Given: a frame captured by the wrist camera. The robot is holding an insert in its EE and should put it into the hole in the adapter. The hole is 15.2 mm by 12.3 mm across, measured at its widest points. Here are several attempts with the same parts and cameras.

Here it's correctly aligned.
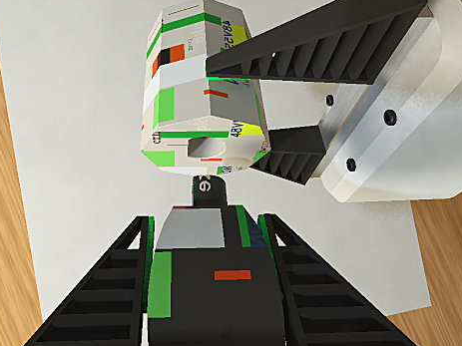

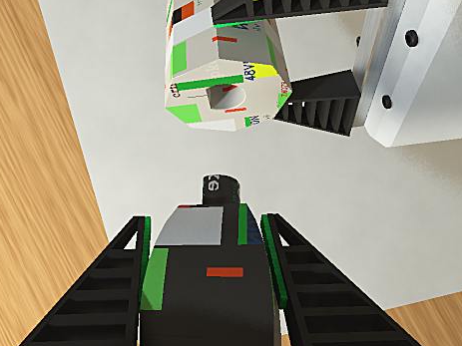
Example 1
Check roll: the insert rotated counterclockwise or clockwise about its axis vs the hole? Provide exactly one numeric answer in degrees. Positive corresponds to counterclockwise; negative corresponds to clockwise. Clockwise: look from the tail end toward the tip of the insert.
2
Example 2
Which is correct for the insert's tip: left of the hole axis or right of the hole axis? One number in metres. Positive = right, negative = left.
-0.0037
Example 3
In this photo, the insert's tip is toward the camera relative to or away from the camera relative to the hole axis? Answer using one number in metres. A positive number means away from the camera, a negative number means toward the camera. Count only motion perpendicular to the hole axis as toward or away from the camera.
0.0087
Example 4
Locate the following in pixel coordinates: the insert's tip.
(218, 183)
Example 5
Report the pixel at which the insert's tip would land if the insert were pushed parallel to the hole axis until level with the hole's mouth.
(213, 112)

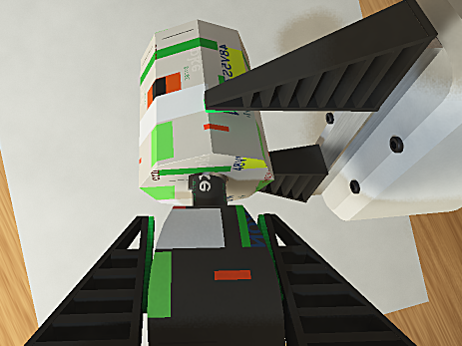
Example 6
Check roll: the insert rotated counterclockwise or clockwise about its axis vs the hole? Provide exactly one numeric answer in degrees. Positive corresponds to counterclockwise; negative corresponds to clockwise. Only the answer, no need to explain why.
0
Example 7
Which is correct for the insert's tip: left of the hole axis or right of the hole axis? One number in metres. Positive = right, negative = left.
0.0001
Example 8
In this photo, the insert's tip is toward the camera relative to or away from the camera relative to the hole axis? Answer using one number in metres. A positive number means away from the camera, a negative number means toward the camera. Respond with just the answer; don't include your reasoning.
-0.0021
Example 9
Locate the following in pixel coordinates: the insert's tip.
(204, 183)
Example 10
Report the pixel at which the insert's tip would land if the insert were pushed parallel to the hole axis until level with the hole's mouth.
(204, 179)

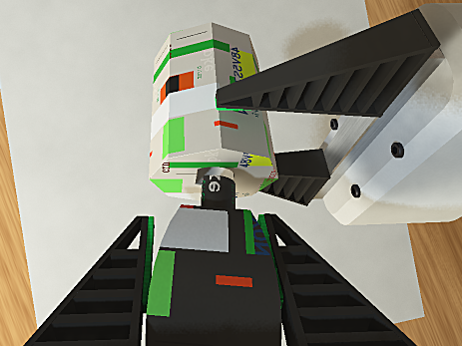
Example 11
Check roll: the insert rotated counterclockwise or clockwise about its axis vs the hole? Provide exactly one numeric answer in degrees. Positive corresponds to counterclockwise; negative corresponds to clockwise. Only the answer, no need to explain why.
1
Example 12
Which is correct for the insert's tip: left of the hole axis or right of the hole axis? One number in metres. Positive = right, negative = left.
0.0009
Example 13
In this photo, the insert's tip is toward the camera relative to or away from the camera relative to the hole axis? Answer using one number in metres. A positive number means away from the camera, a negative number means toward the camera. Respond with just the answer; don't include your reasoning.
-0.0068
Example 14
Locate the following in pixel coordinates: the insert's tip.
(214, 182)
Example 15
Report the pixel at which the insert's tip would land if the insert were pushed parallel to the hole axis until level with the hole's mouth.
(213, 168)

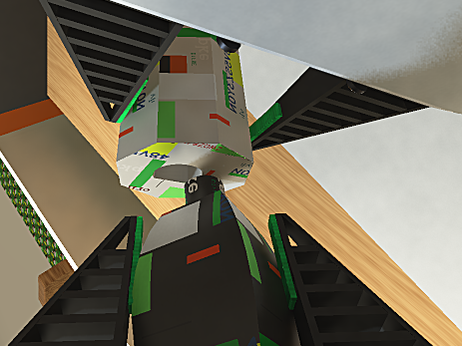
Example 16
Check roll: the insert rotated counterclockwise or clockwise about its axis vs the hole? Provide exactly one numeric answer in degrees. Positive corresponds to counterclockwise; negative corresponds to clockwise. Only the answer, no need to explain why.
-35
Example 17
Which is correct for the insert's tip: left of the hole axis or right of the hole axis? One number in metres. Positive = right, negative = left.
0.0078
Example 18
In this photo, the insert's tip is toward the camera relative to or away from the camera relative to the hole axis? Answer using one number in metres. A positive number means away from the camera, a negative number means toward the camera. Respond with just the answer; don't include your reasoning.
0.0041
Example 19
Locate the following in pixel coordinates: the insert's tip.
(202, 187)
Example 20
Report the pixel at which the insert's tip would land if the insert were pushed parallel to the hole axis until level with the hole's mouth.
(202, 179)

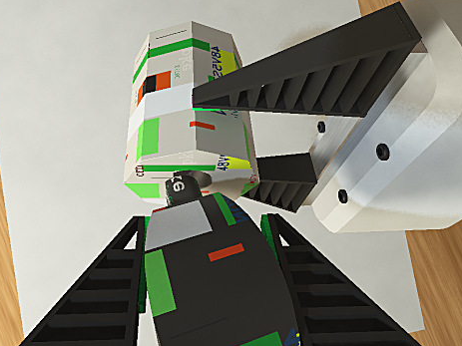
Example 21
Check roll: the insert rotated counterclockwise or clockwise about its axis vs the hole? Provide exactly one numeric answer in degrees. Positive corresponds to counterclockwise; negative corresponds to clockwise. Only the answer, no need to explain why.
1
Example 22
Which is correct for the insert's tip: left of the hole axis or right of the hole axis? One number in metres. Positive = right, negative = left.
-0.0036
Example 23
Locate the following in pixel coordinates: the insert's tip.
(177, 187)
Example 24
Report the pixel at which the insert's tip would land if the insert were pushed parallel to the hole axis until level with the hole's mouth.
(177, 181)

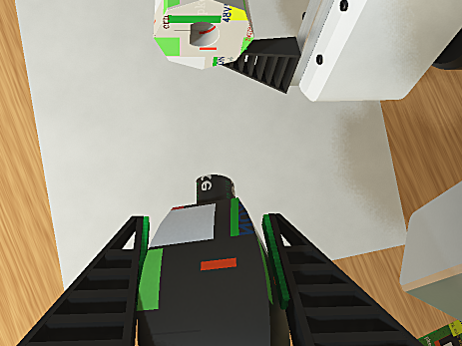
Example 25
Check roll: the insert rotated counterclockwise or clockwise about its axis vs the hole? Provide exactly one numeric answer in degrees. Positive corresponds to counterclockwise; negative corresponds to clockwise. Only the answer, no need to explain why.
20
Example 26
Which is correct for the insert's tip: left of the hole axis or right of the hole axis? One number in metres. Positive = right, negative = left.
0.0010
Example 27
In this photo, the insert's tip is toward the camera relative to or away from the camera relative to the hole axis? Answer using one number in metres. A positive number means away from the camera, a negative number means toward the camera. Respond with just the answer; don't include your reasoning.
-0.0017
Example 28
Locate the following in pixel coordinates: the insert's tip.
(213, 184)
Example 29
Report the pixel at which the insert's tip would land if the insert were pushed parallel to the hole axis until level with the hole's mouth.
(203, 32)

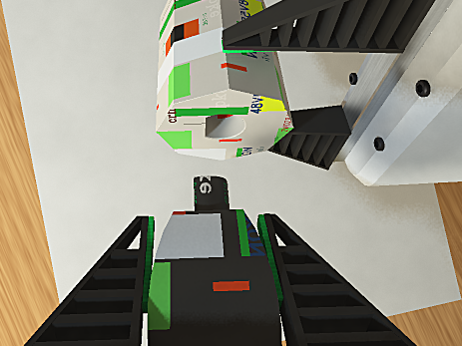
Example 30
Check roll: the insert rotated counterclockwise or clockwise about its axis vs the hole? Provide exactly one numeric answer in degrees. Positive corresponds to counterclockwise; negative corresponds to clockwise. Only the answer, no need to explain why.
1
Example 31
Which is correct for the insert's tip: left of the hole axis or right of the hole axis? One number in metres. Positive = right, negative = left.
-0.0058
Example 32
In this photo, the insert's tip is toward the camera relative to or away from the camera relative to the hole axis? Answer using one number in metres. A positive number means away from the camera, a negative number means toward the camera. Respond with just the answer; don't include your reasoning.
0.0083
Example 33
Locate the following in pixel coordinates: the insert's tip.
(206, 181)
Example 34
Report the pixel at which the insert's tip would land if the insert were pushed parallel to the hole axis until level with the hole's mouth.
(204, 140)
